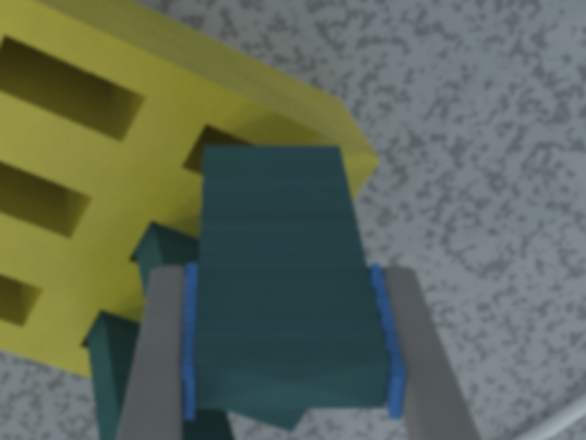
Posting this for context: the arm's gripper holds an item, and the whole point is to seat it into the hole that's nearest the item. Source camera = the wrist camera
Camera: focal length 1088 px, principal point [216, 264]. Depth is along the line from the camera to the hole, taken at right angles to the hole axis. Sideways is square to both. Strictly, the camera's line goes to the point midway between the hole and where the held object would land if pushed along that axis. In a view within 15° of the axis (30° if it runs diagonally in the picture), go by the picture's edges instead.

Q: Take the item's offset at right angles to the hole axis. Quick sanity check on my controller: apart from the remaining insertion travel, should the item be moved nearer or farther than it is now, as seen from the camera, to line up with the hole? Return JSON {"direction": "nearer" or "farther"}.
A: {"direction": "farther"}
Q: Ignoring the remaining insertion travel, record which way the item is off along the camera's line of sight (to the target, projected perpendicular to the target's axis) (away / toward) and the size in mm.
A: Toward, 3.1 mm
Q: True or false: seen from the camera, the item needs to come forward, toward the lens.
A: False
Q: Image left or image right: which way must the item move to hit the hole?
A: Image left
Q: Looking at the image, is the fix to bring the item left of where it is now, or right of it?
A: The fix is to bring it left.
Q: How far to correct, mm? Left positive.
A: 4.0 mm
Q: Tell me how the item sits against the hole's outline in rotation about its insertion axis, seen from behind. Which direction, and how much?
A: Counterclockwise, 29.1 degrees
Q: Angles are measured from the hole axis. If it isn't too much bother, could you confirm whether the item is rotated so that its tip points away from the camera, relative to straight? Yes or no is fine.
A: Yes
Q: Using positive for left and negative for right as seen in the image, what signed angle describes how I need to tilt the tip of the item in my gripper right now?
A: 8.4°
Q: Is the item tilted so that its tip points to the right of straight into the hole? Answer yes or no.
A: yes
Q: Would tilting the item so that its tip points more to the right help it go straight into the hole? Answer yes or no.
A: no
